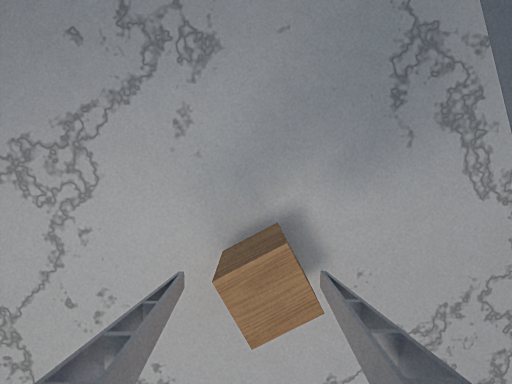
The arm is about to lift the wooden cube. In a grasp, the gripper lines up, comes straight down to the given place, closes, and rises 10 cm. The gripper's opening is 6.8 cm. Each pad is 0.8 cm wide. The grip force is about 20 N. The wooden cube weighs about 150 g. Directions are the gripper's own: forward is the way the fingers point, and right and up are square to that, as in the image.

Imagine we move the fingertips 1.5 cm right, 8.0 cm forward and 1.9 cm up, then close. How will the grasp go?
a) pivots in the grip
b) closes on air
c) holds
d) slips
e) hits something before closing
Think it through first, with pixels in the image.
Open fingertips: (229, 211) and (310, 211)
Their height above the table: 3.4 cm
Way in: clear.
Between the pads: nothing. They close 1.4 cm to the side of it.
Answer: b

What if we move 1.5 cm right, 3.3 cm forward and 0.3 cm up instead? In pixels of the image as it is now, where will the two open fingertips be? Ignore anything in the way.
(222, 249) and (327, 249)

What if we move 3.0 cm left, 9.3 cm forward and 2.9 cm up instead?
(180, 196) and (257, 196)
